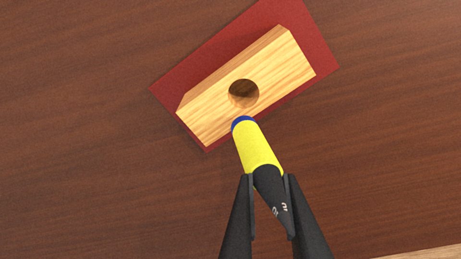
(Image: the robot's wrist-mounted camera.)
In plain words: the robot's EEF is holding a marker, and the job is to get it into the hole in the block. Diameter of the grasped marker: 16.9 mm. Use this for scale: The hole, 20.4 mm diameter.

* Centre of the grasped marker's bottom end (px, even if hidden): (243, 126)
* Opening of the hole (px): (243, 94)
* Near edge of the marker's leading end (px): (242, 116)
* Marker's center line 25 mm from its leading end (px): (251, 145)
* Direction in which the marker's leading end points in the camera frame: [-0.15, -0.43, 0.89]
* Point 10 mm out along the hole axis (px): (244, 99)
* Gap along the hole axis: 7.7 mm
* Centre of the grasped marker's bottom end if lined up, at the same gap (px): (243, 98)
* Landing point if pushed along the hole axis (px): (243, 121)

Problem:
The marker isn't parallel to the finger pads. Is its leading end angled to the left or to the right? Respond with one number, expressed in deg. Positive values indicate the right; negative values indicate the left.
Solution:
-8

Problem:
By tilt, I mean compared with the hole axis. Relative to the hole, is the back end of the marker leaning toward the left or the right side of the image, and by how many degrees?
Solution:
Toward the right side, 9 degrees

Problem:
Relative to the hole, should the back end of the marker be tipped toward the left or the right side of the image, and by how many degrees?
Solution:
Toward the left side, 9 degrees

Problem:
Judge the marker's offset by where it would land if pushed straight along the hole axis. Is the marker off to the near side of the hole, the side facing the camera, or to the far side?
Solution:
far

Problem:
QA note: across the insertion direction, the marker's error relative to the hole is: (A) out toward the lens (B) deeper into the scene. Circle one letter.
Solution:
B
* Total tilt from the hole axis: 9°
